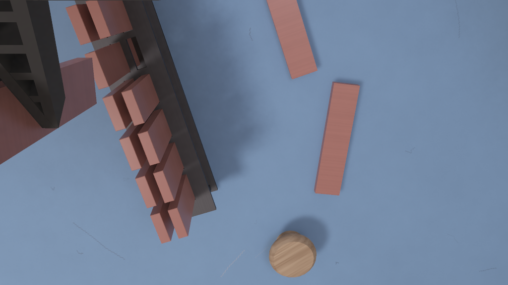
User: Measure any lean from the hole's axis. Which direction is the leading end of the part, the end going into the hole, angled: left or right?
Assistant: right
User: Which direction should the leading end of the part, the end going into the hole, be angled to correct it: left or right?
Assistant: left
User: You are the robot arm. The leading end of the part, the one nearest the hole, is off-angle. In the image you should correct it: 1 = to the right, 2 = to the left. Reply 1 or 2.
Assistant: 2
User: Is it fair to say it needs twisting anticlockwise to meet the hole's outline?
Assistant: Yes
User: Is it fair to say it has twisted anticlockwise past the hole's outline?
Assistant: No
